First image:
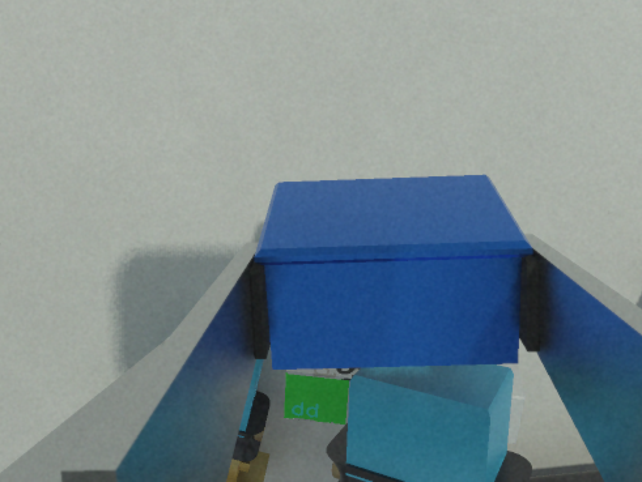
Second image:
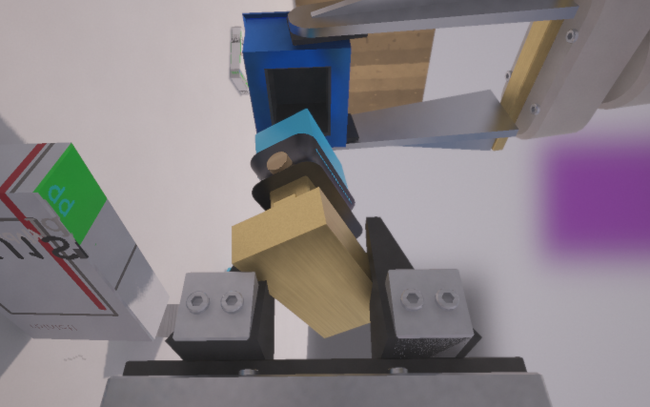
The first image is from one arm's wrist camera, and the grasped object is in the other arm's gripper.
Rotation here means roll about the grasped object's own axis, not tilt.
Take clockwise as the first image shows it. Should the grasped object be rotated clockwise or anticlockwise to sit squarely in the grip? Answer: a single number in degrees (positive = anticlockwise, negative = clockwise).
+25.0
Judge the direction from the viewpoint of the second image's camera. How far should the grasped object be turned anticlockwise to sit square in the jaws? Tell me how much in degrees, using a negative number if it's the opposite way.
-25.0
